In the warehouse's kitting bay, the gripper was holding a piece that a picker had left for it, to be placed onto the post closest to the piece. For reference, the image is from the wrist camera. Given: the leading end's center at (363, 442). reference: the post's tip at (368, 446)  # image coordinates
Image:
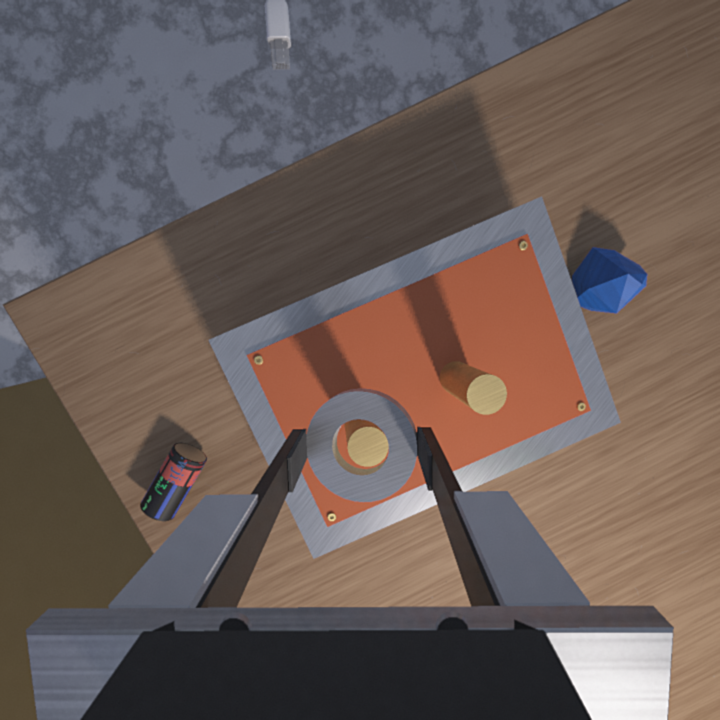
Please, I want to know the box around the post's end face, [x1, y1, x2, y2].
[347, 426, 388, 466]
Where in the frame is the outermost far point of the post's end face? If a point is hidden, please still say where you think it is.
(373, 465)
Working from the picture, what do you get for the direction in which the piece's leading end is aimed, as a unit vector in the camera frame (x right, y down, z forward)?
[0.19, -0.09, 0.98]
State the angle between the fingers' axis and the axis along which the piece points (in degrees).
9°
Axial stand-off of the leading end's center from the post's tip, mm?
16.1 mm
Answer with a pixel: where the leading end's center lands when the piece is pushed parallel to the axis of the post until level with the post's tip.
(360, 432)
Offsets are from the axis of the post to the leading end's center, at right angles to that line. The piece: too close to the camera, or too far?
Too close
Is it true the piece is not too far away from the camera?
Yes
